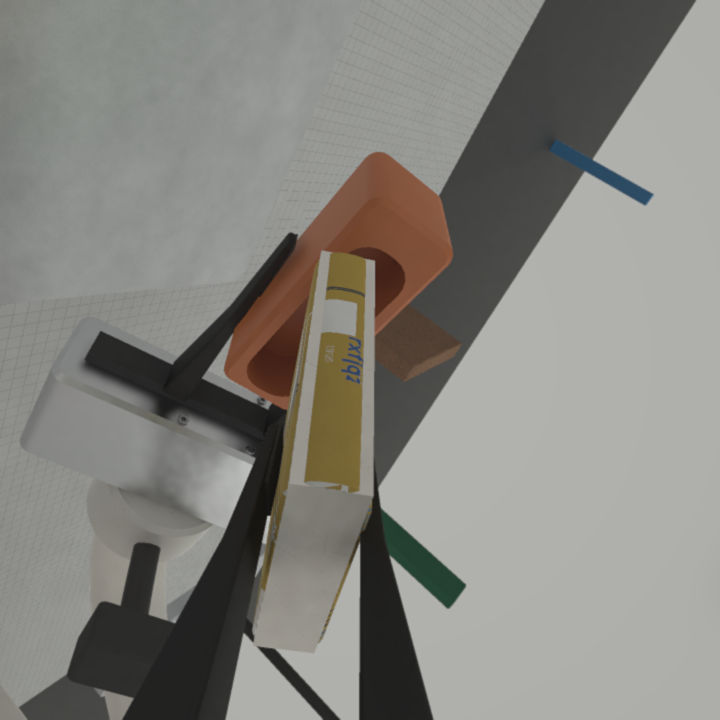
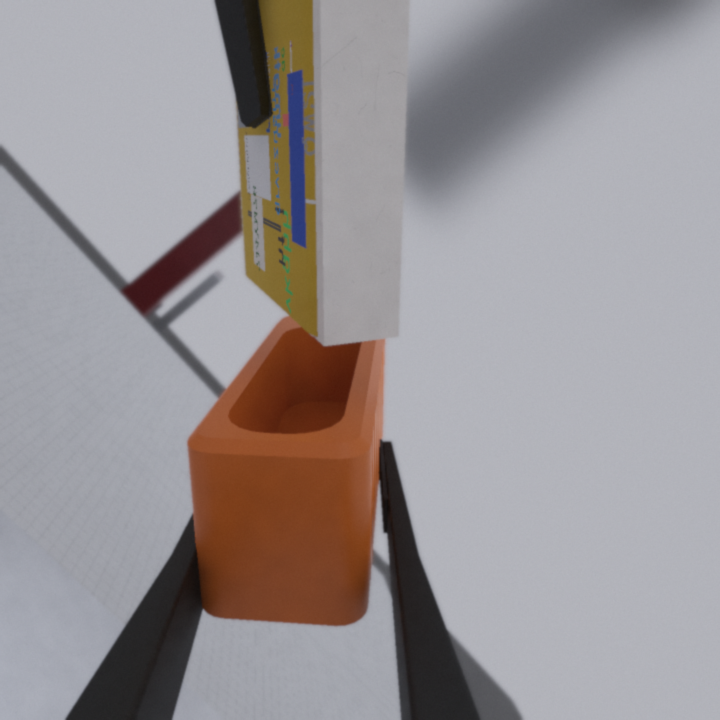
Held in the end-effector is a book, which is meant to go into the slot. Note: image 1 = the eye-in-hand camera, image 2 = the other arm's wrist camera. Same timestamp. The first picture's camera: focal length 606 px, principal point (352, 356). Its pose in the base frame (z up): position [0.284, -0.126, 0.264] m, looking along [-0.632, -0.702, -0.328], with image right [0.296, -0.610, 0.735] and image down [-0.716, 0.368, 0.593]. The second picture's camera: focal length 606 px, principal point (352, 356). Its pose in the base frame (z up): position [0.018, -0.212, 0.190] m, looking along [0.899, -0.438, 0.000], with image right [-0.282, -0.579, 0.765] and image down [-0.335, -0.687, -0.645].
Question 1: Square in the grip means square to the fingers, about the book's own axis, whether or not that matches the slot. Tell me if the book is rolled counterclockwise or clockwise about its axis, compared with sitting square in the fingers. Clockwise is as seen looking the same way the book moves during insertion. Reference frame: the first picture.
Clockwise
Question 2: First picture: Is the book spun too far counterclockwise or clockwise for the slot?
Counterclockwise
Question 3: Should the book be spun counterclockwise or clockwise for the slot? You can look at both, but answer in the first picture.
Clockwise
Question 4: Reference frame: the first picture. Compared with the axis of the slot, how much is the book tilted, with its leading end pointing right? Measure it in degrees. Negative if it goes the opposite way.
+1
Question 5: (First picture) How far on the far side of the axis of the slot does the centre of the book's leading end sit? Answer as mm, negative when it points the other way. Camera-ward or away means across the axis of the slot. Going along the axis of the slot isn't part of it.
-5.9
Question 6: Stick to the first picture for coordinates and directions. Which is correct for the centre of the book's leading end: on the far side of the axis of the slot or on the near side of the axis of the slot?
Near side
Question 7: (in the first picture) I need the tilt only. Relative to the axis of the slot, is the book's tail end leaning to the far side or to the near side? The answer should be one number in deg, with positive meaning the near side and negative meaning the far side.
-1
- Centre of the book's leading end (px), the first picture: (327, 343)
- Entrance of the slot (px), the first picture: (321, 329)
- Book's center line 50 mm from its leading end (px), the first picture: (315, 463)
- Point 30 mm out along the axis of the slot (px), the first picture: (315, 386)
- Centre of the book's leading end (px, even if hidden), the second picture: (307, 299)
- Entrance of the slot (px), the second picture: (307, 366)
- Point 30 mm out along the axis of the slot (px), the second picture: (305, 242)
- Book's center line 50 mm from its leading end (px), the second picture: (302, 76)
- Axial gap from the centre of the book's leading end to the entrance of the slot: 15.3 mm
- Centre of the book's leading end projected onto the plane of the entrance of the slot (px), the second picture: (308, 358)
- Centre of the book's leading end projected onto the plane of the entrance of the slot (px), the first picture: (330, 316)
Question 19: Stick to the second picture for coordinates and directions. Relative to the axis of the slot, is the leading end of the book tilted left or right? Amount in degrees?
0 deg
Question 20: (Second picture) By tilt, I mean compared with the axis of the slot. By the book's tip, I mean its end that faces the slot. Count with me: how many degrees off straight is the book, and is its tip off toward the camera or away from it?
2 degrees, away from the camera.
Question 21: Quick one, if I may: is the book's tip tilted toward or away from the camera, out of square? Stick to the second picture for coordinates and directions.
Away
